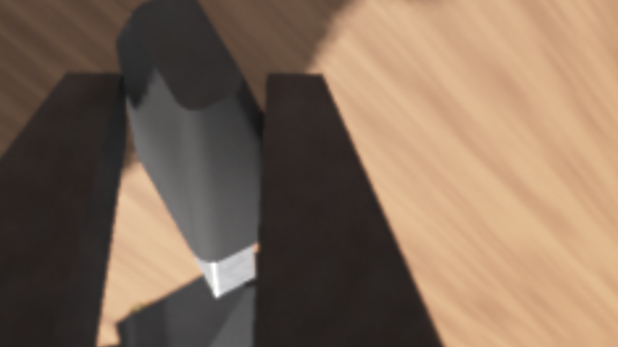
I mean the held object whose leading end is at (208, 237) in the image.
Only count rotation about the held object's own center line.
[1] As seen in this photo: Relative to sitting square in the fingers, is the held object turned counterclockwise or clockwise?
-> Counterclockwise
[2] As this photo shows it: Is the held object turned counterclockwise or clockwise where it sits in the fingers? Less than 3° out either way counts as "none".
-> Counterclockwise
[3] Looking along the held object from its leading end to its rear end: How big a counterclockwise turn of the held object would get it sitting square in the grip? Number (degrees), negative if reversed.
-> +29
